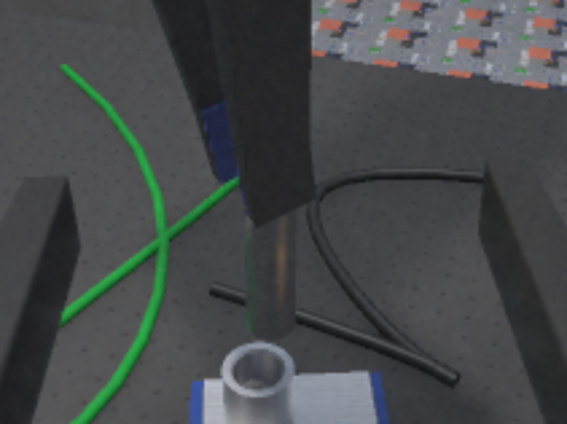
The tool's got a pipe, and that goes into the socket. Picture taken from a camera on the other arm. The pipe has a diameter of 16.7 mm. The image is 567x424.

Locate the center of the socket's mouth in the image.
(258,368)

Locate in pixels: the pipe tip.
(271,322)

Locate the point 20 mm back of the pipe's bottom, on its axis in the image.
(270,279)

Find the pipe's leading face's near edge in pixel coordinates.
(271,340)

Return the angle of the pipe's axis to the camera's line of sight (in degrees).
45 degrees

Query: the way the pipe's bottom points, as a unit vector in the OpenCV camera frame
[-0.03, 0.81, 0.59]

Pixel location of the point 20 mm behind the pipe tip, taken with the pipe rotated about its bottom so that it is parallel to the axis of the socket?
(270,279)

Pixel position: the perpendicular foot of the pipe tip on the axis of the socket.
(257,328)

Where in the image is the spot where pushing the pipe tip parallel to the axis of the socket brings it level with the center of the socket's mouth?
(271,363)

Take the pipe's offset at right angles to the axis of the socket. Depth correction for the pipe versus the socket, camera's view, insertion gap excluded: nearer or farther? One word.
nearer

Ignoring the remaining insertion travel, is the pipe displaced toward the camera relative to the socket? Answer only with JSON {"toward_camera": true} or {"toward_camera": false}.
{"toward_camera": false}

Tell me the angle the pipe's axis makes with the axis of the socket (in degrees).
0 degrees
